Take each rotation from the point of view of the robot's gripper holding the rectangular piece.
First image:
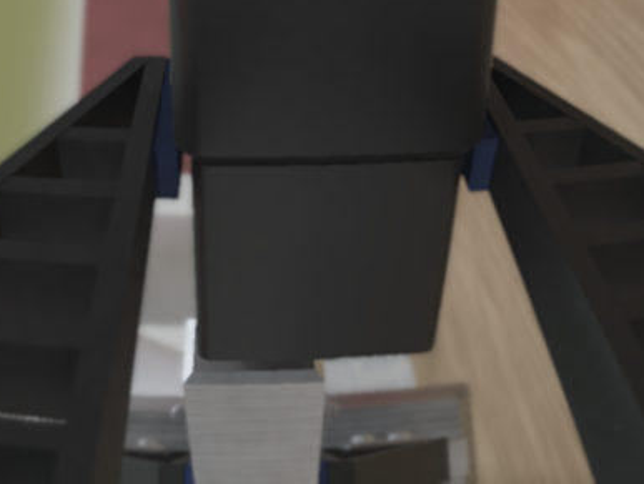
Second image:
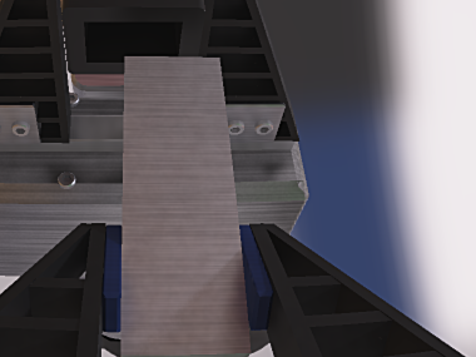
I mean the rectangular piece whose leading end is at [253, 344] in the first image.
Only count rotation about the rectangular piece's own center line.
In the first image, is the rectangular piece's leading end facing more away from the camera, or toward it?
toward
